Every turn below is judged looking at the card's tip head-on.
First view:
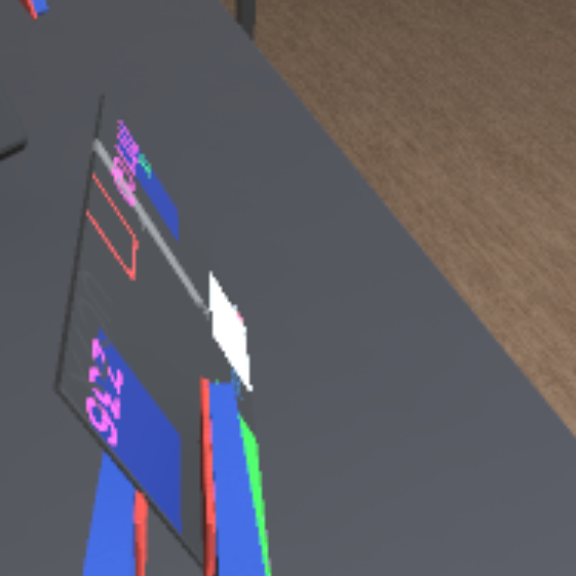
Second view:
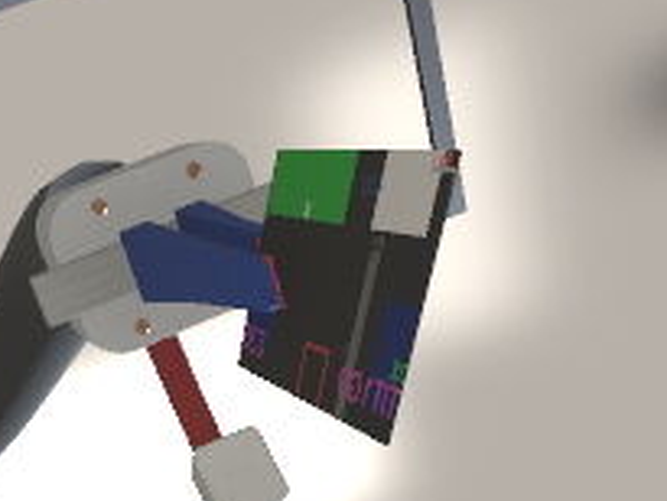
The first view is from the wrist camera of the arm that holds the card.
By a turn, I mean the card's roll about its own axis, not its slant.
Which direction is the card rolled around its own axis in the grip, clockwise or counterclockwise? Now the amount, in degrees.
Clockwise, 30°
